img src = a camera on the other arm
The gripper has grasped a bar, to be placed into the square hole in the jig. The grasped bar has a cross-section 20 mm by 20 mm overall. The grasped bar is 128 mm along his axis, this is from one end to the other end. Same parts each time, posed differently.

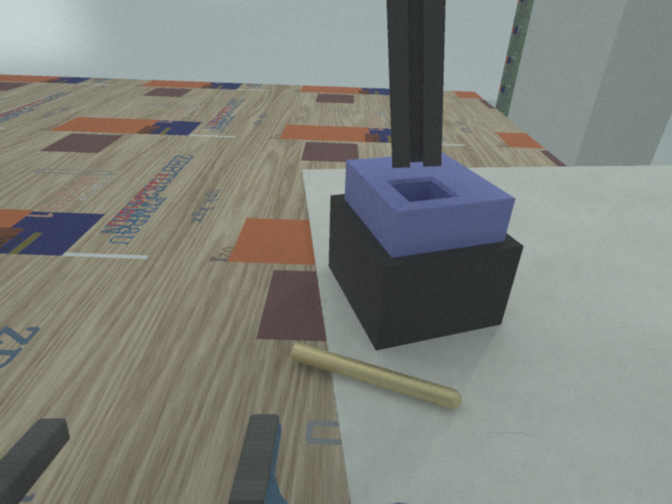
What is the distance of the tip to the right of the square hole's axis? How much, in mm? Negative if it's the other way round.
-4.1

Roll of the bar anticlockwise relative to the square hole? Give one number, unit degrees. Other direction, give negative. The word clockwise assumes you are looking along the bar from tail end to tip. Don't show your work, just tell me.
-26

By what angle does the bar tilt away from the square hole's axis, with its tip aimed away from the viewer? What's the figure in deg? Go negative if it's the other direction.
2

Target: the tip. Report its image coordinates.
(416, 158)

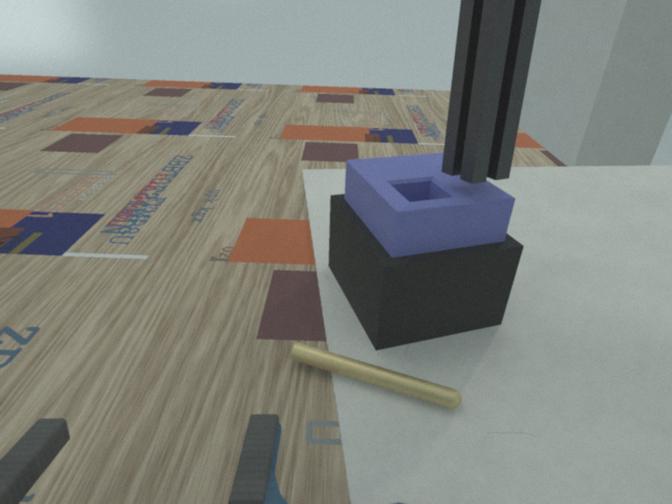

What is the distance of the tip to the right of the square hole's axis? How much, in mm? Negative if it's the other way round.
20.9

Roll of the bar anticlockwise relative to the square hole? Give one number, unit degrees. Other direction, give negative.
7

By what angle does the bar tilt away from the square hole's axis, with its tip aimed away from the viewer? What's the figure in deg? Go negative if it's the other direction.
-5

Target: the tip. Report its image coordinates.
(474, 175)

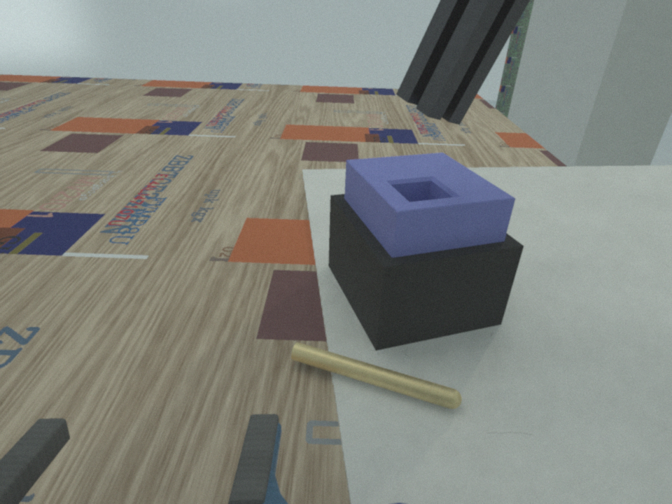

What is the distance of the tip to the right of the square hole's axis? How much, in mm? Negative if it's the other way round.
-2.1

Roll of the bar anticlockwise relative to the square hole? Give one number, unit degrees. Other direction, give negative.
17

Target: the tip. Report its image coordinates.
(427, 109)

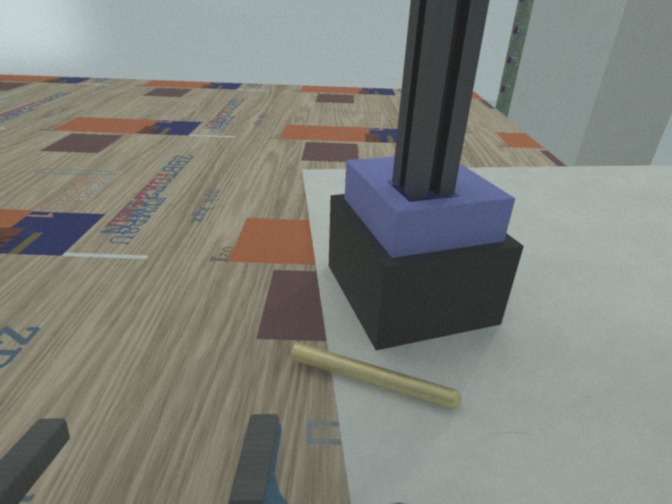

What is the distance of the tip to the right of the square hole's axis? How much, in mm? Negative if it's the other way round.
0.0

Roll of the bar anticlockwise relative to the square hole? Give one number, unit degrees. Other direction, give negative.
0

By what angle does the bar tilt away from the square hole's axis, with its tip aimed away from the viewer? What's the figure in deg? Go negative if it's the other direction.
0

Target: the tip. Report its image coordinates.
(422, 187)

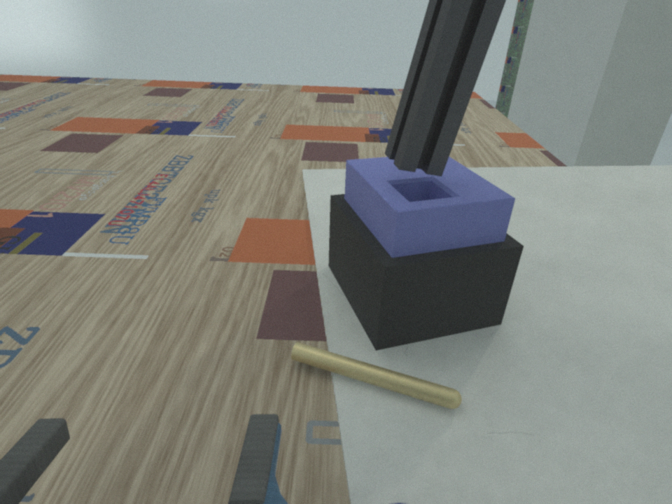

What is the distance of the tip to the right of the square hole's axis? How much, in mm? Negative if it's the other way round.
-5.5

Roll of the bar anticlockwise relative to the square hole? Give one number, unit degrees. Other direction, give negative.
-6

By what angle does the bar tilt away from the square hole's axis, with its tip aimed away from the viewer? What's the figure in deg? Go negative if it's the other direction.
-4

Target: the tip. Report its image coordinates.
(412, 164)

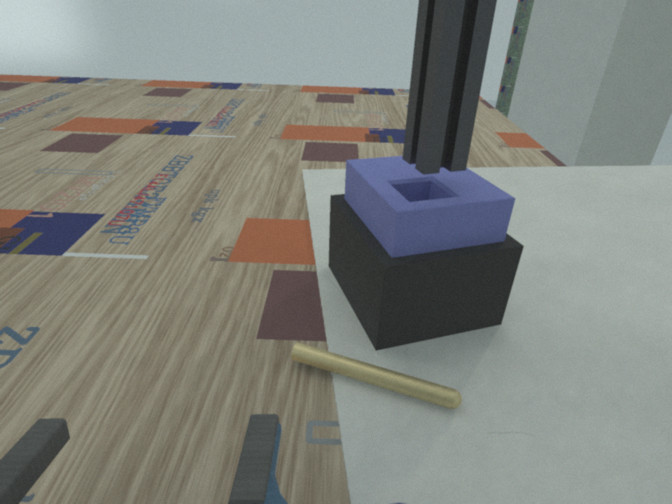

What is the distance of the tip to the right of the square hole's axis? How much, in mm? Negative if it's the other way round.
3.2

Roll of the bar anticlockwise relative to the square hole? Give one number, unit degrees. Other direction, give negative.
0

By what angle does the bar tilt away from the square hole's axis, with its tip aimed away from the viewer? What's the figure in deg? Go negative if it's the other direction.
0

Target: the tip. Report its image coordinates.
(433, 164)

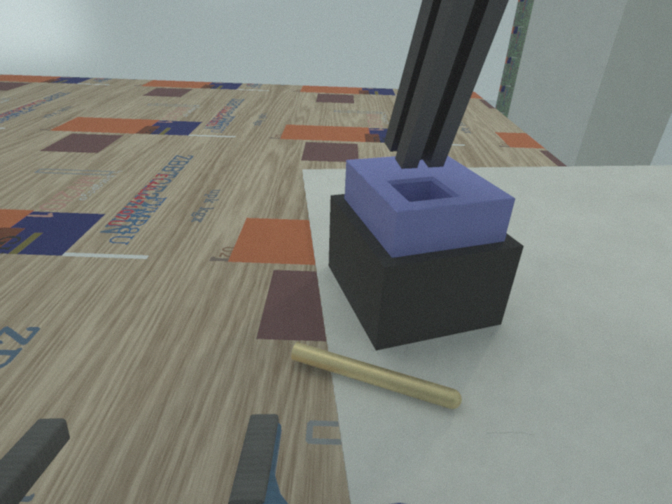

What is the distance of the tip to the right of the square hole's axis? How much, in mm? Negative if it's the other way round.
-5.7

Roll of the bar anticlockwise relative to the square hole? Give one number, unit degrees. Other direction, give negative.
1

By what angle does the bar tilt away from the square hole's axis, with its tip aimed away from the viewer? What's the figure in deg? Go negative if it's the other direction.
12

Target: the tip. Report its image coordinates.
(413, 154)

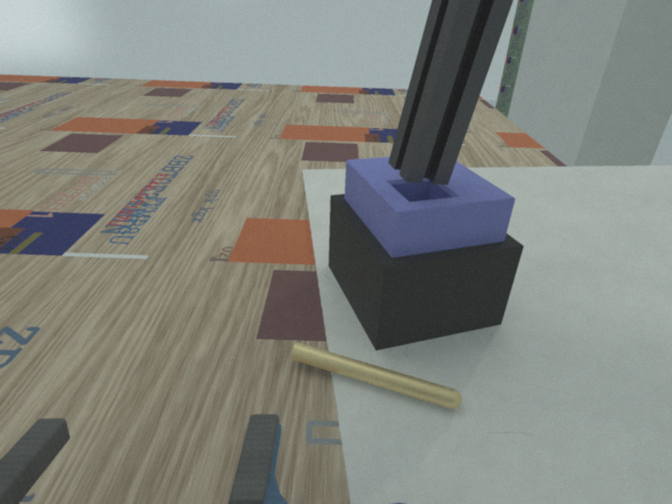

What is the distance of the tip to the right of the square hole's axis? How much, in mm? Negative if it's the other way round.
-2.9

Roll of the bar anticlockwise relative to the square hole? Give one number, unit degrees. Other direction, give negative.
-2

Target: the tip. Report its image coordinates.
(417, 173)
